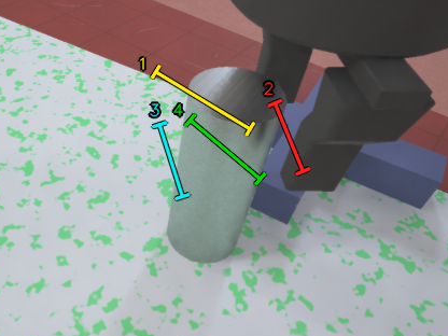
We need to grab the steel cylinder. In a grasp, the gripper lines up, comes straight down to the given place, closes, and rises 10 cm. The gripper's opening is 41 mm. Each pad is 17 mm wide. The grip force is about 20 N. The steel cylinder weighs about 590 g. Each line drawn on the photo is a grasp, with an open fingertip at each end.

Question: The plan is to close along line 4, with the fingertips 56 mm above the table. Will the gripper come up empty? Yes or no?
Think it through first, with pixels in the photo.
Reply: Open fingertips: (190, 120) and (260, 178)
Way in: clear.
The fingers overlap it by 27 mm from their tips.
Width at the pads: 33 mm
Once gripped, the pads press on it head-on.
Weight: about 590 g
Center of mass: (216, 174), 0 mm horizontally from the middle of where it's gripped
The pads can hold that.
Answer: No
